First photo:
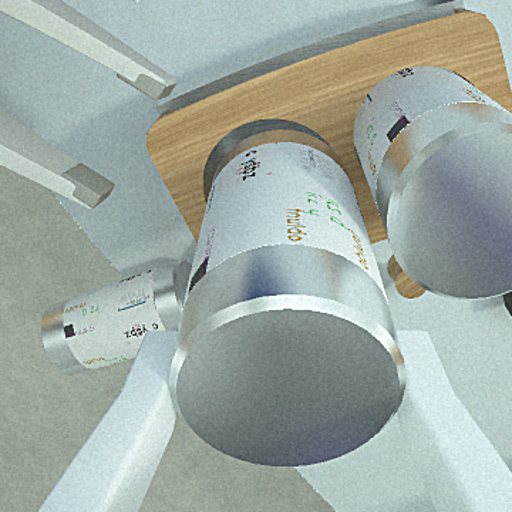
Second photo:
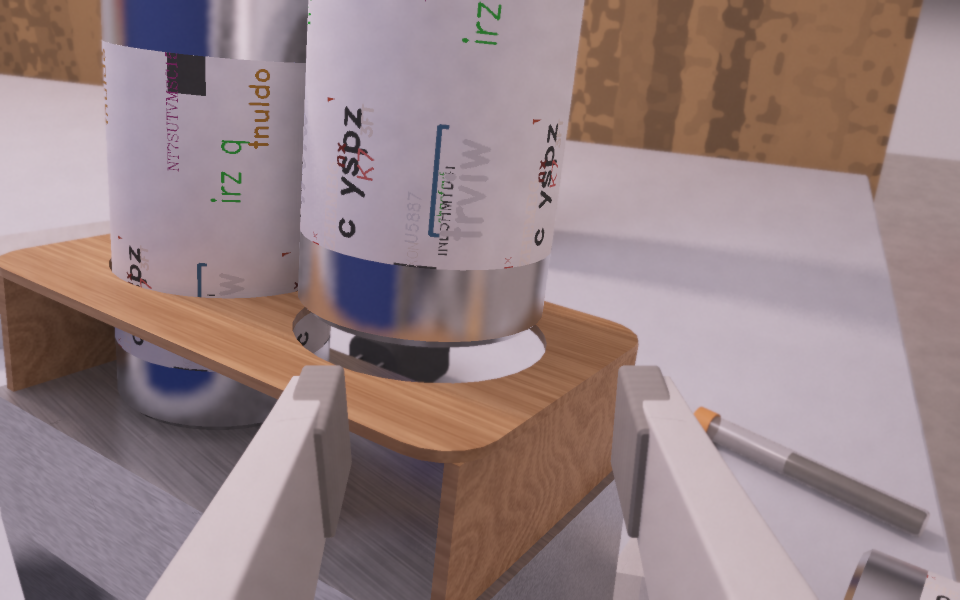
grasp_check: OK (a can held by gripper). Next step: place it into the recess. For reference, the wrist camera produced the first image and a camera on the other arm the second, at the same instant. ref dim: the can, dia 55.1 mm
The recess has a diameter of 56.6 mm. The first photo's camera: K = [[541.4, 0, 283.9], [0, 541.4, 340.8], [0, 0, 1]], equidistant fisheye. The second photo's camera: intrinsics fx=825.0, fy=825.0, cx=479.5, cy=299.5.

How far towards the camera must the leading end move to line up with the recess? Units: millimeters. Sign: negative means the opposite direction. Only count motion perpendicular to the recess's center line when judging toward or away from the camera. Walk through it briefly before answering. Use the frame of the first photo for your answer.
The first photo: leading end at [281, 194], recess at [272, 185]
The second photo: leading end at [421, 305], recess at [421, 328]
Let g be the gap along the axis, d the offset away from the first photo's camera, and s the offset to the right in the first photo
s ≈ 3.6 mm
In the first photo it looks 3.0 mm out along the axis: 0.38 g + 0.92 d - 0.02 s = 3.0
In the second photo it looks 5.2 mm out along the axis: 0.93 g + 0.19 d + 0.31 s = 5.2
Solving: g = 4.1 mm, d = 1.7 mm
Answer: +1.7
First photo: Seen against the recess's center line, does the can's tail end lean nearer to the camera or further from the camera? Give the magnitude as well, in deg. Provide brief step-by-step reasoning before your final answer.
If it were straight, the can would be seen about 23° from end-on
It's seen about 24° from end-on
Its tail end leans 24 - 23 = 1° further from the camera, so its leading end points nearer to the camera
Answer: 1° further
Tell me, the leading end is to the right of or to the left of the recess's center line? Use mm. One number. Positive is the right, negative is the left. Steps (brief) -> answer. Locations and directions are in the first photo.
Leading end at [281, 194], recess at [272, 185]
Gap along the axis ≈ 4.1 mm
Pushed straight in, it lands at [281, 190]
Its miss has a component of 9.1 px to the right
Scale that way ≈ 2.5 px/mm
Offset = 9.1 / 2.5 = 3.6 mm
Answer: +3.6
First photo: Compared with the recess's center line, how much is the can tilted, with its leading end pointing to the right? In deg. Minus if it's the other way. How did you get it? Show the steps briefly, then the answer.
Leading end at [281, 194]
50 mm back along its center line: [283, 258]
If it were straight, that would be at [280, 256]
The difference has a component of 2.9 px to the right
At about 3.16 px/mm, that's 2.9 / 3.16 = 0.9 mm
Its tail end leans asin(0.9 / 50) = 1° that way, so its leading end points to the left
Answer: -1
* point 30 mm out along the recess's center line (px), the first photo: [271, 218]
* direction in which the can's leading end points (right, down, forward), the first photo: [-0.02, -0.64, 0.77]
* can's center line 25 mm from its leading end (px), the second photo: [430, 197]
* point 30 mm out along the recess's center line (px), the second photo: [432, 197]
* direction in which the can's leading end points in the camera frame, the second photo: [-0.10, 0.95, 0.30]
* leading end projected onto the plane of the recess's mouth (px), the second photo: [419, 322]
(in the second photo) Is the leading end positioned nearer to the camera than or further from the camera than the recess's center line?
further
